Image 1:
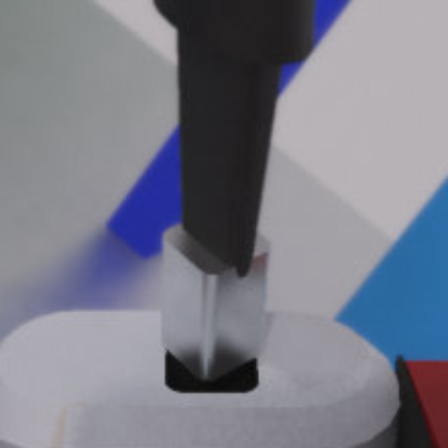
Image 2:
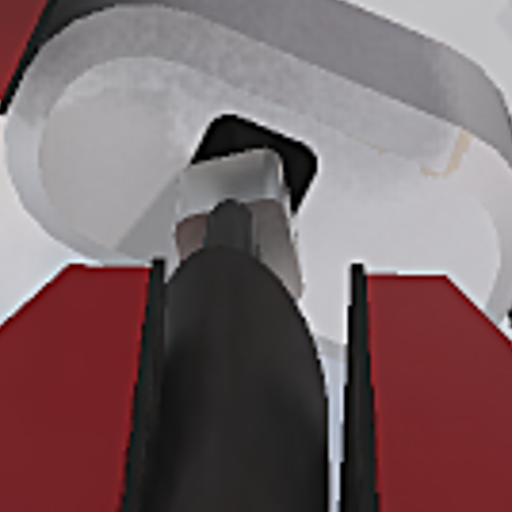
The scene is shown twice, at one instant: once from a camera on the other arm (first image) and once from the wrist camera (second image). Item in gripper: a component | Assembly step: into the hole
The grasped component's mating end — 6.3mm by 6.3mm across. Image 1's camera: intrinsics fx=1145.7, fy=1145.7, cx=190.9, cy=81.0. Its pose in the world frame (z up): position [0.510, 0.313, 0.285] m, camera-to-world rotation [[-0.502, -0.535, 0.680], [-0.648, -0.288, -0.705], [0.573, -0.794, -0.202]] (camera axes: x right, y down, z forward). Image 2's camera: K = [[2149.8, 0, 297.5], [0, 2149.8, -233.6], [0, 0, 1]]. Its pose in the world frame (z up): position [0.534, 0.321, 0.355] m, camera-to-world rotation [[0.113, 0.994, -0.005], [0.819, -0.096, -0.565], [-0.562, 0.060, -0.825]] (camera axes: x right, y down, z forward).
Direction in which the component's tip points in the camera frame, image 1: [-0.04, 0.86, 0.50]
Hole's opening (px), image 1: (211, 364)
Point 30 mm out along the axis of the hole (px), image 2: (228, 455)

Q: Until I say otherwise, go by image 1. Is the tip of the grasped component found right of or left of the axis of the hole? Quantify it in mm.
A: 0 mm

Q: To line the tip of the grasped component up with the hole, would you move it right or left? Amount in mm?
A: 0 mm
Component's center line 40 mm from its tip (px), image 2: (243, 487)
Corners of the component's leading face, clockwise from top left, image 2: (174, 167), (277, 142), (300, 242), (199, 266)

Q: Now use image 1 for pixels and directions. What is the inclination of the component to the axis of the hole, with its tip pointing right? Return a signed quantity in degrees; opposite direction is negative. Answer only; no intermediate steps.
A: -2

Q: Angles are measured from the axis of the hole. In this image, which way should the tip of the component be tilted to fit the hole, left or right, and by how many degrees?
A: Right, 2 degrees
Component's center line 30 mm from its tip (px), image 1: (230, 5)
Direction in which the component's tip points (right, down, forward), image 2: [-0.03, -0.09, 1.00]
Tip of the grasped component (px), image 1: (210, 346)
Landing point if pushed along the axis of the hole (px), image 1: (210, 354)
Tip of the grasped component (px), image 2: (237, 204)

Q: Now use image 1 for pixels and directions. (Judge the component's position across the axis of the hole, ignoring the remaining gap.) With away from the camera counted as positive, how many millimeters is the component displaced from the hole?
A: 1 mm

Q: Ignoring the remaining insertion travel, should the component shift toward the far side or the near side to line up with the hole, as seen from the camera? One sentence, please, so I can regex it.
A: It should shift toward the near side.

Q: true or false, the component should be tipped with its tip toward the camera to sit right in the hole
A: true

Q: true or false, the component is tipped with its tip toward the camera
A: false
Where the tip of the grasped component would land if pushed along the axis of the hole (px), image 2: (238, 199)
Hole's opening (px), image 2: (247, 180)

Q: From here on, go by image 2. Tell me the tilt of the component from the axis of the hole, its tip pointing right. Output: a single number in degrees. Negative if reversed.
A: -2

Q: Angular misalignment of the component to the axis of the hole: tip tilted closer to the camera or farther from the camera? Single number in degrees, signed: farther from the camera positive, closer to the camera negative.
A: 9
